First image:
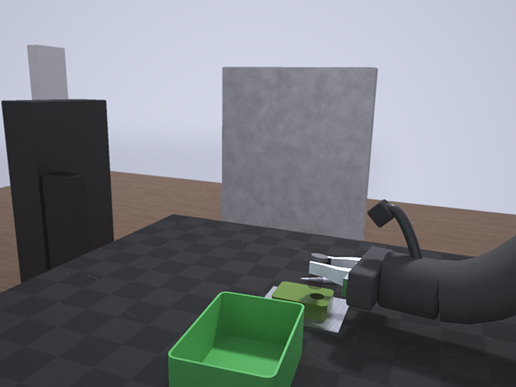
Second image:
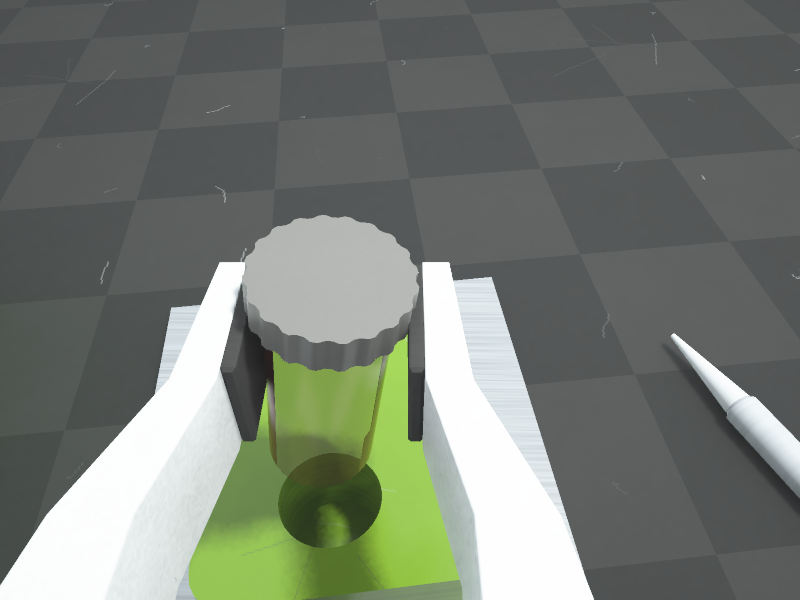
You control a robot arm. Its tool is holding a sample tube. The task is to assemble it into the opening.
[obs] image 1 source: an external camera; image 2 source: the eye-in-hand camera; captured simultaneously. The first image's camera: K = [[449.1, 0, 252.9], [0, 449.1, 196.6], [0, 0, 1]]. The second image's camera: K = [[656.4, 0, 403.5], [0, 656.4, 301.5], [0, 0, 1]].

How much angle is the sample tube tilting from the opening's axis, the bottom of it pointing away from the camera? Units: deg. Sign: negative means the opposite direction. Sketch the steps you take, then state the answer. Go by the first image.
If it were straight, the sample tube would be seen about 65° from end-on
It's seen about 72° from end-on
Its upper end leans 72 - 65 = 7° away from the camera, so its bottom points towards the camera
Final answer: -7

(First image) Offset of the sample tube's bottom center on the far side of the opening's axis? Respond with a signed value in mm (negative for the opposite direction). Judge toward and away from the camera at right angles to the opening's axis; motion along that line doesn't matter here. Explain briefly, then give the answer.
The first image: bottom at (314, 287), opening at (317, 296)
The second image: bottom at (321, 442), opening at (330, 497)
Let g be the gap along the axis, d the offset away from the first image's camera, and s the offset to the right in the first image
s ≈ -4.6 mm
In the first image it looks 11.7 mm out along the axis: 0.9 g + 0.43 d = 11.7
In the second image it looks 0.4 mm across the axis (right is positive): 1.0 d + 0.07 s = 0.4
Solving: g = 12.7 mm, d = 0.7 mm
Final answer: +0.7

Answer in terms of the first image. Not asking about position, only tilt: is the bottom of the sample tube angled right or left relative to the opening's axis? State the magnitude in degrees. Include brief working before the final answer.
Bottom at (314, 287)
30 mm back along its center line: (317, 266)
If it were straight, that would be at (315, 267)
The difference has a component of 2.5 px right
At about 0.73 px/mm, that's 2.5 / 0.73 = 3.4 mm
Its upper end leans asin(3.4 / 30) = 7° that way, so its bottom points left
Final answer: Left, 7 degrees

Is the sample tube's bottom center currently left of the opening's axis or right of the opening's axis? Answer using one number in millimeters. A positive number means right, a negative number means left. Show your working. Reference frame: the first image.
Bottom at (314, 287), opening at (317, 296)
Gap along the axis ≈ 12.6 mm
Pushed straight in, it lands at (313, 295)
Its miss has a component of 3.3 px left
Scale that way ≈ 0.72 px/mm
Offset = 3.3 / 0.72 = 4.6 mm
Final answer: -4.6
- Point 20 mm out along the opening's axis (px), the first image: (317, 283)
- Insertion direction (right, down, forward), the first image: [-0.02, 0.97, 0.24]
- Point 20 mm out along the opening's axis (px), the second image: (318, 440)
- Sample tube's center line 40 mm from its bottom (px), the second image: (330, 301)
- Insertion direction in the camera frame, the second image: [0.02, 0.71, 0.70]
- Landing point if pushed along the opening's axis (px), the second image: (328, 477)
